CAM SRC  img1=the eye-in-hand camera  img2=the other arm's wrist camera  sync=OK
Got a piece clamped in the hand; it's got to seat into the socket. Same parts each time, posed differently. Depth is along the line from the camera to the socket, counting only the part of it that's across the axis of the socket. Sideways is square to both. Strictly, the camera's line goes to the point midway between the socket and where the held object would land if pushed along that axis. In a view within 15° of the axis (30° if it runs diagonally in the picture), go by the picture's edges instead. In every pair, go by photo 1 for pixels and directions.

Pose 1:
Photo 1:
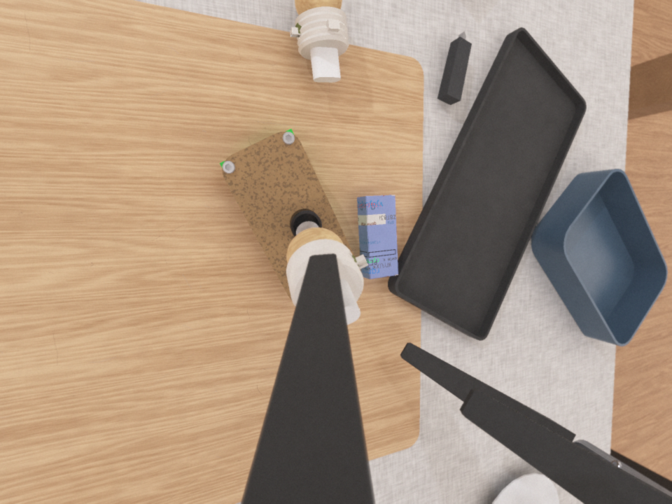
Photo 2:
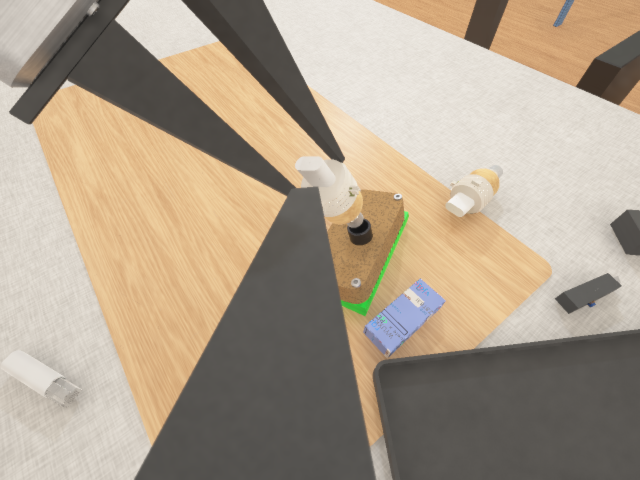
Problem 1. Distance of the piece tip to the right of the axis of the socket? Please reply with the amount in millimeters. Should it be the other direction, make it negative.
0.0
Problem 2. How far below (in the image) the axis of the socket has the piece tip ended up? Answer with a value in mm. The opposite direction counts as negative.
1.6

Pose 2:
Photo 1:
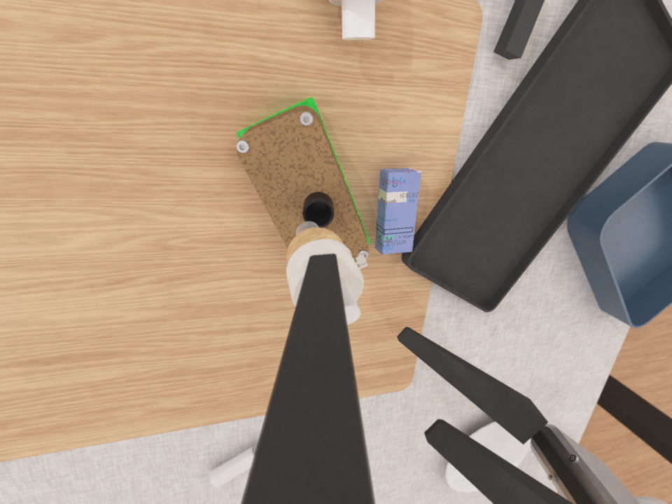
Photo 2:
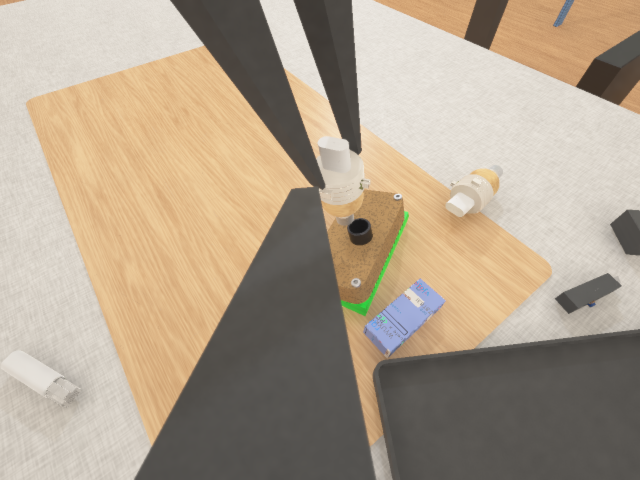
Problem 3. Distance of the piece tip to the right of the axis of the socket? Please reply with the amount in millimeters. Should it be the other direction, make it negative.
-5.6
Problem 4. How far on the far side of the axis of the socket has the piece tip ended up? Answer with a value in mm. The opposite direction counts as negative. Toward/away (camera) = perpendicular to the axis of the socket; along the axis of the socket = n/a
6.5

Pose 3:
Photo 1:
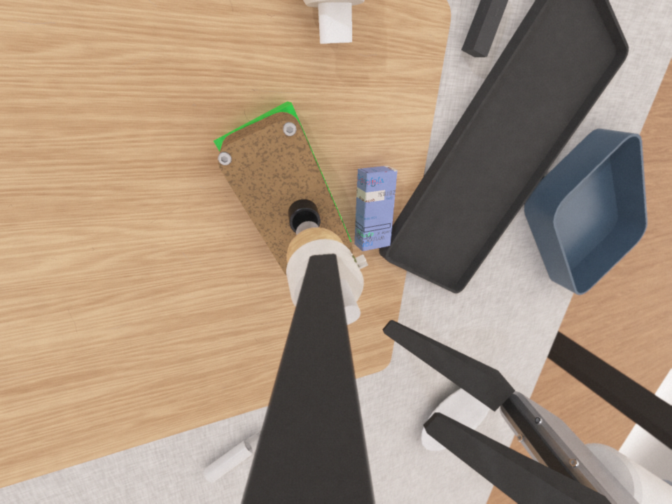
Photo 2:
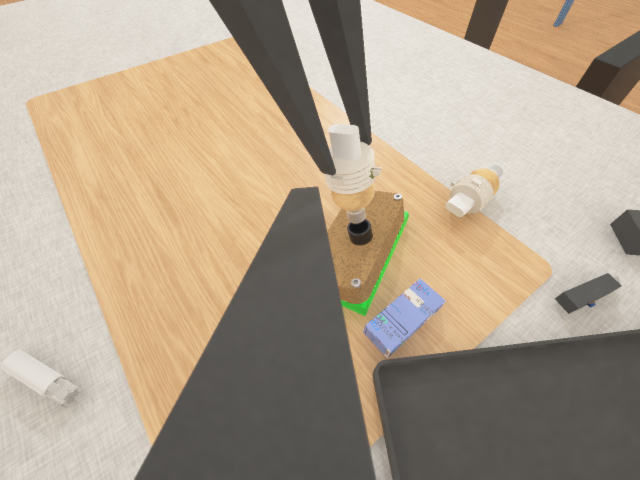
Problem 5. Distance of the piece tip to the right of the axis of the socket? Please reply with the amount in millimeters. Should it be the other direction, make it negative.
0.4
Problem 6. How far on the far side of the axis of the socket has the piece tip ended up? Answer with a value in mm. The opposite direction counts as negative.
0.3

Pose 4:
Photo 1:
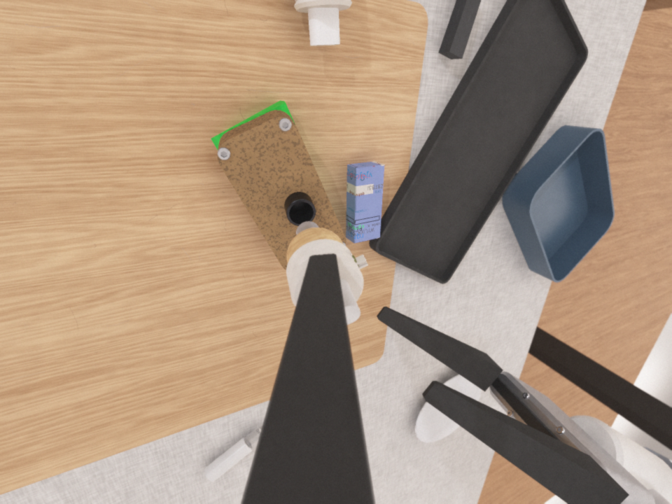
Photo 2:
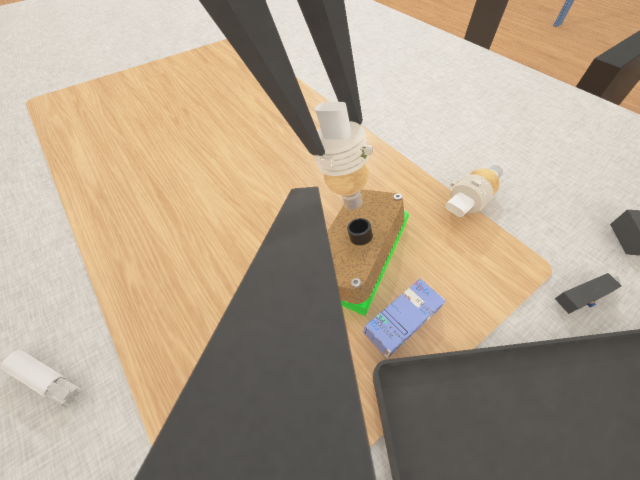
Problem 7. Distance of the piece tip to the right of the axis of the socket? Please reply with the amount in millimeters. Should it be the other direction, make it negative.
0.0
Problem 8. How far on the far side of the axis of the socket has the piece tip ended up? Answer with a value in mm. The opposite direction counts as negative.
0.0

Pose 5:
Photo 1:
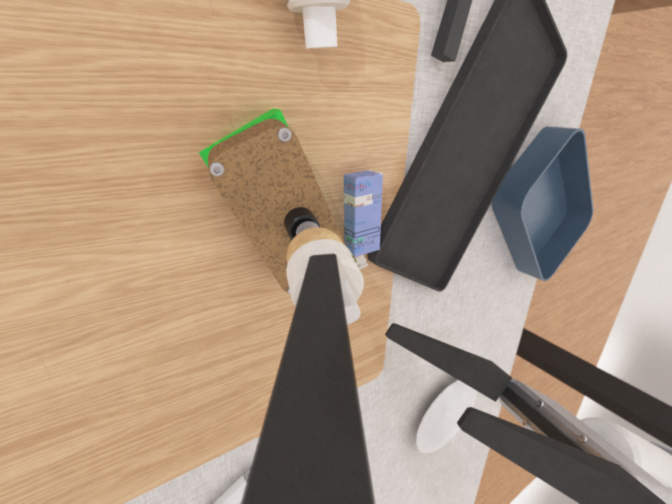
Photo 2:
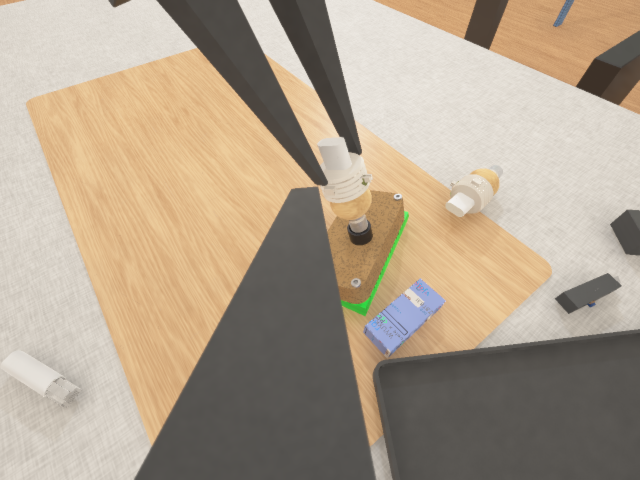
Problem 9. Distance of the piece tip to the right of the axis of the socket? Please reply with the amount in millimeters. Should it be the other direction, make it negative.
1.3
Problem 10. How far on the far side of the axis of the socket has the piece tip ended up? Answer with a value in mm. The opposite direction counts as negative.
1.0

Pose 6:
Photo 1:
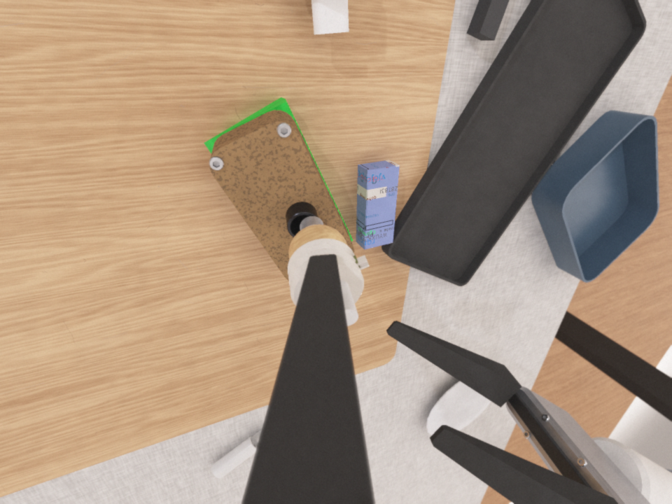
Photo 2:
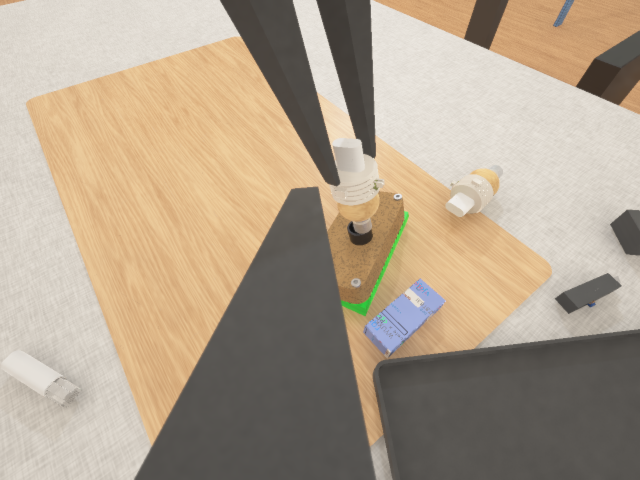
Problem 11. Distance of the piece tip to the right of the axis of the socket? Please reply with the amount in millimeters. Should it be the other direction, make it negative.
4.3
